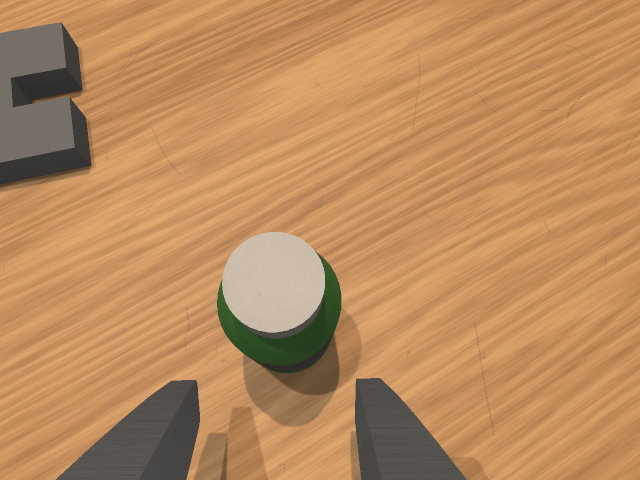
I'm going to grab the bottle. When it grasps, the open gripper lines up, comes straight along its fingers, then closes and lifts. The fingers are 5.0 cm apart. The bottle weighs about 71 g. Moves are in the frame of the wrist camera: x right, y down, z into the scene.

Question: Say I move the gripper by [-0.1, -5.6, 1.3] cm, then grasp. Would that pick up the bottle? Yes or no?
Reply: Yes

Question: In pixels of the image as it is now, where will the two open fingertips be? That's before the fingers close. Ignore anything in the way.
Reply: [206, 225] and [350, 225]

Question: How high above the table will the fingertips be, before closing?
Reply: 6.1 cm
